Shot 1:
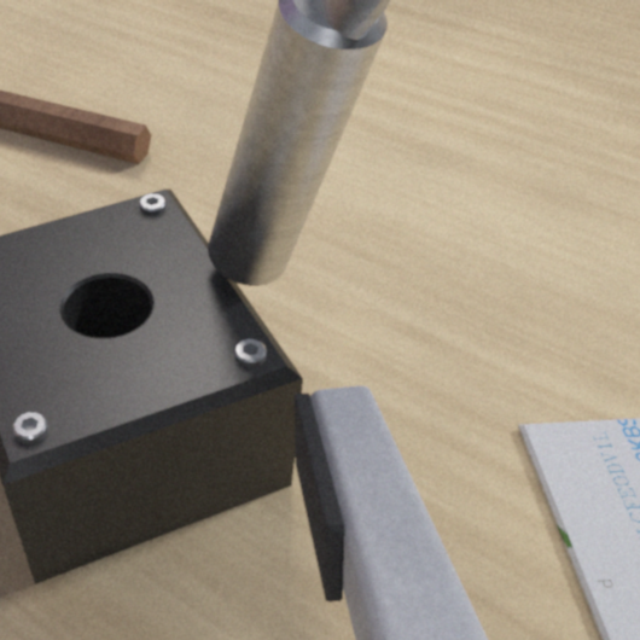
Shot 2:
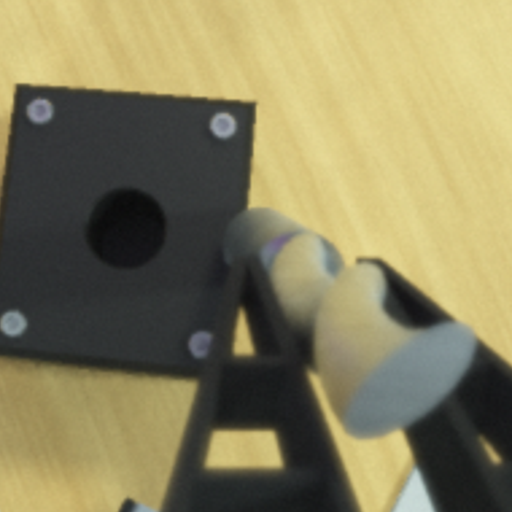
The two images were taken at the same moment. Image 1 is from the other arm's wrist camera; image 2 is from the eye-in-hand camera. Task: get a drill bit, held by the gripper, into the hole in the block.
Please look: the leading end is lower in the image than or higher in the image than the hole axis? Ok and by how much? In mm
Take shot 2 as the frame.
3.8 mm lower
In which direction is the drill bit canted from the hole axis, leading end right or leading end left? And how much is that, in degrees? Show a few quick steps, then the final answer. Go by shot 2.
Leading end at (258,243)
50 mm back along its center line: (306,286)
If it were straight, that would be at (274,182)
The difference has a component of 27.6 px right
At about 8.18 px/mm, that's 27.6 / 8.18 = 3.4 mm
Its top leans asin(3.4 / 50) = 4° that way, so its leading end points left
=> 4° left
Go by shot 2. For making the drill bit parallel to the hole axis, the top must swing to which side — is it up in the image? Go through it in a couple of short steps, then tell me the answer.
Leading end at (258,243)
50 mm back along its center line: (306,286)
If it were straight, that would be at (274,182)
The difference has a component of 103.1 px down in the image
At about 8.2 px/mm, that's 103.1 / 8.2 = 12.6 mm
Its top leans asin(12.6 / 50) = 15° that way, so its leading end points up in the image
=> Yes
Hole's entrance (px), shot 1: (107,304)
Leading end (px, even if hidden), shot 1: (246,258)
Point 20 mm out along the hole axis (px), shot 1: (92,196)
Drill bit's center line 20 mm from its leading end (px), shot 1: (278,166)
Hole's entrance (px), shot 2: (125,228)
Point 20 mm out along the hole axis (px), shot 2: (115,206)
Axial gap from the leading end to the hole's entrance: 1.4 mm
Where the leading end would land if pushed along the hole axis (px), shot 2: (258,245)
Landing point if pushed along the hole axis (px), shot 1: (245,264)
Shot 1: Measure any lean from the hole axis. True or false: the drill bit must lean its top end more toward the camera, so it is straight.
False
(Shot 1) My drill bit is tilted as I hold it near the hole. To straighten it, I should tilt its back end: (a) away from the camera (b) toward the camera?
a
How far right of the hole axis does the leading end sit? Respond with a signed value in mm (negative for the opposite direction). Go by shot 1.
21.3
